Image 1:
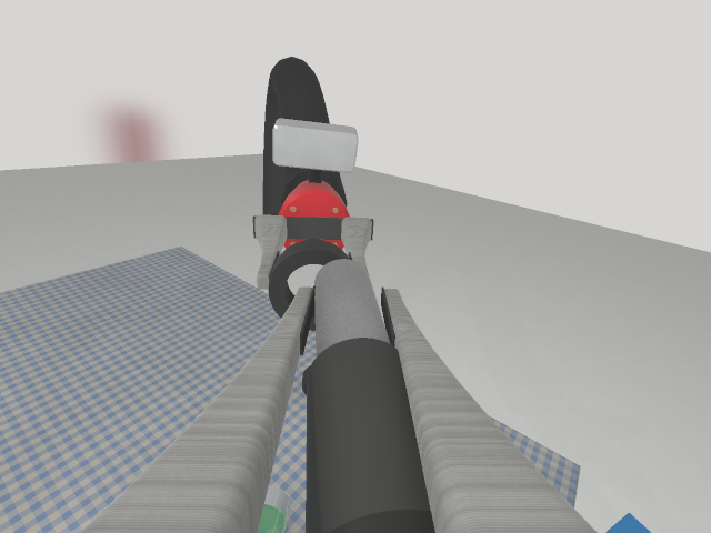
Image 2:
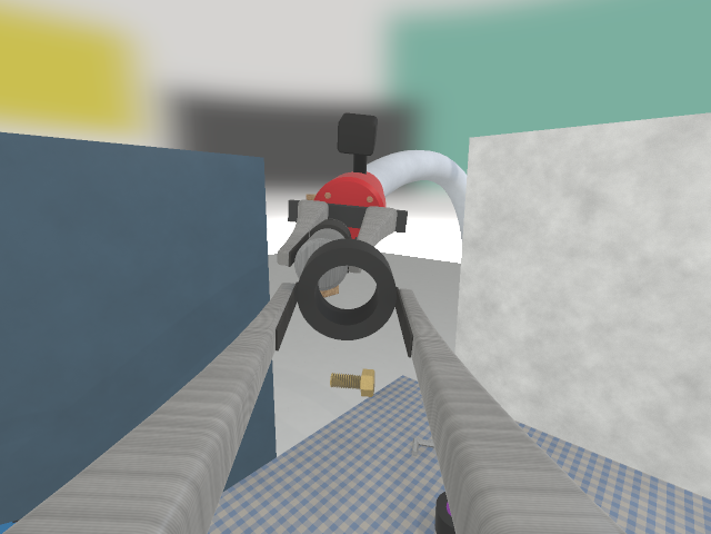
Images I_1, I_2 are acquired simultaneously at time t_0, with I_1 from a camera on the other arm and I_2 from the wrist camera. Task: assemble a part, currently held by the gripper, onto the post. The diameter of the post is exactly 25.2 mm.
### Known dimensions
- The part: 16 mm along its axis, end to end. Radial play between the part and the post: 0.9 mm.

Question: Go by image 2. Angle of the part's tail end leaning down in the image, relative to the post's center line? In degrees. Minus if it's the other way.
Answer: 8
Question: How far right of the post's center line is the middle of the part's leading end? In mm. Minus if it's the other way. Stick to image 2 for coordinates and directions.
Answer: 12.2
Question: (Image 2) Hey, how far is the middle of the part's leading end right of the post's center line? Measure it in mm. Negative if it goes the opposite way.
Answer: 12.2
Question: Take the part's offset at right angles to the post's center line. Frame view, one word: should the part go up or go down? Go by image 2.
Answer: up
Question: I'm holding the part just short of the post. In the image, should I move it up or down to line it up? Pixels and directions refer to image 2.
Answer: up
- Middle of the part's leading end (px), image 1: (313, 291)
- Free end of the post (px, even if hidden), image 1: (342, 281)
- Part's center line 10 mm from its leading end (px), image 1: (314, 283)
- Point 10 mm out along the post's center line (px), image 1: (340, 271)
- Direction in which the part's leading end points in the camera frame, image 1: [0.11, 0.33, -0.94]
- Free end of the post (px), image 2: (321, 265)
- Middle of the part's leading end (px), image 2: (347, 282)
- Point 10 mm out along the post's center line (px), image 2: (319, 269)
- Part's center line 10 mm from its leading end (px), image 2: (347, 290)
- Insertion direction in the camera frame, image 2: [-0.02, -0.19, 0.98]
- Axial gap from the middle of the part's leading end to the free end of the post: 2.9 mm
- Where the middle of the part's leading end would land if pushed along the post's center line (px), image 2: (347, 281)
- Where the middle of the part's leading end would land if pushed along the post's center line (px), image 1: (314, 294)
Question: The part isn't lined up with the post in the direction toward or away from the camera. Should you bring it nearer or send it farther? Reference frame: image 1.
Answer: Nearer
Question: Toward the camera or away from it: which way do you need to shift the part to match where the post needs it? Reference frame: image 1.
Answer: Toward
